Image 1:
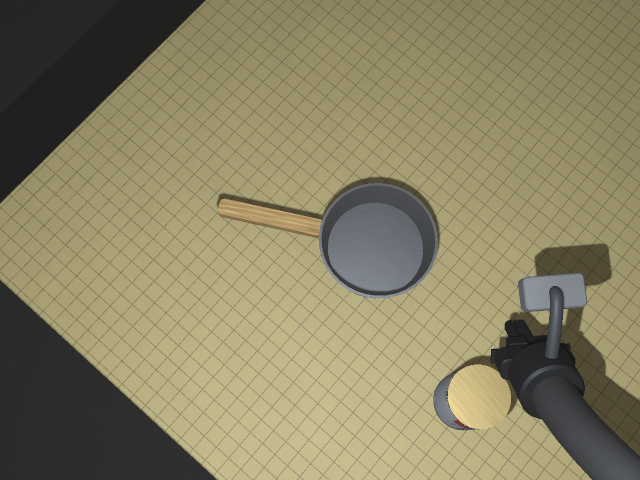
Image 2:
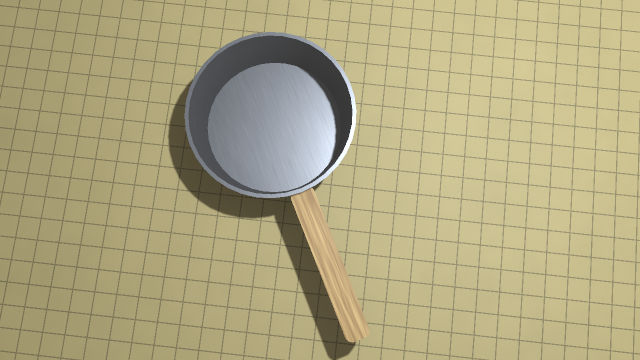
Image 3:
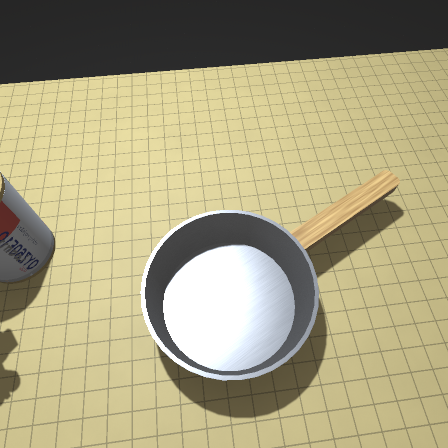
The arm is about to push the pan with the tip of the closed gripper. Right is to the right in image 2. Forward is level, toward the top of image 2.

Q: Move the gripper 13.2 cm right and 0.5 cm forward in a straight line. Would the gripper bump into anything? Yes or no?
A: Yes
